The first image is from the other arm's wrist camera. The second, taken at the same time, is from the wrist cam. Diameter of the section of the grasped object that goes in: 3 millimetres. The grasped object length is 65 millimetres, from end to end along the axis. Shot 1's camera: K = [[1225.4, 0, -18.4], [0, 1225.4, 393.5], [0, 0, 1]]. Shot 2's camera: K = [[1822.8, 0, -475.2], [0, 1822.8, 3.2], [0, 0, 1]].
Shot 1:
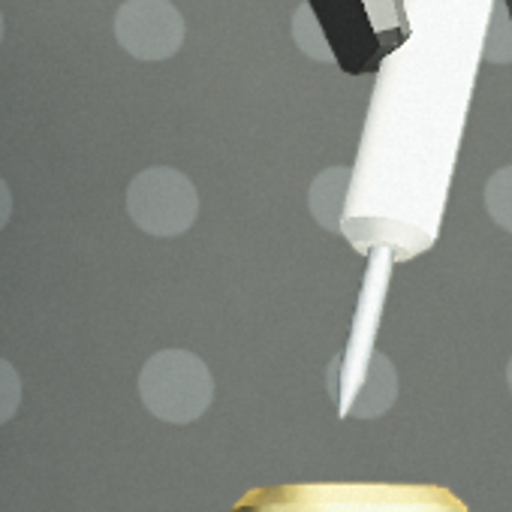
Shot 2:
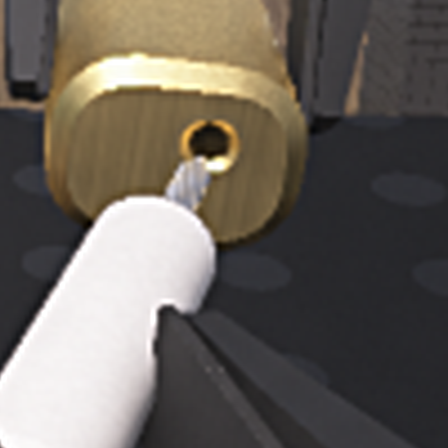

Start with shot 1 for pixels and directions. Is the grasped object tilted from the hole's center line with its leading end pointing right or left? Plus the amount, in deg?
left, 15°
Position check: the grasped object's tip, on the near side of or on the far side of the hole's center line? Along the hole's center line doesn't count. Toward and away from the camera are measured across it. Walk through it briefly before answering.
Shot 1: leading end at (340, 417), hole at (324, 488)
Shot 2: leading end at (204, 158), hole at (210, 145)
Let g be the gap along the axis, d the offset away from shot 1's camera, and s the offset to the right in shot 1
s ≈ 2.0 mm
In shot 1 it looks 7.9 mm out along the axis: 1.0 g - 0.07 d = 7.9
In shot 2 it looks 1.1 mm out along the axis: 0.41 g + 0.74 d - 0.54 s = 1.1
Solving: g = 7.8 mm, d = -1.4 mm
So: near side
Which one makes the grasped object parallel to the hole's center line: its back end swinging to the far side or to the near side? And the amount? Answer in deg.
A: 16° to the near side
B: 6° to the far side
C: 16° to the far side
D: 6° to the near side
D
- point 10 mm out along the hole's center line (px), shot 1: (321, 399)
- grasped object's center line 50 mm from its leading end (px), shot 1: (440, 12)
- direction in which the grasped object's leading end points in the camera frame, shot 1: [-0.28, 0.95, -0.16]
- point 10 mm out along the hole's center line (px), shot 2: (219, 187)
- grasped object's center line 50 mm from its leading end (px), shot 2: (67, 410)
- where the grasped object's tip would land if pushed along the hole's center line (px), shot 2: (197, 126)
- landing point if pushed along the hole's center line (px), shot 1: (342, 487)
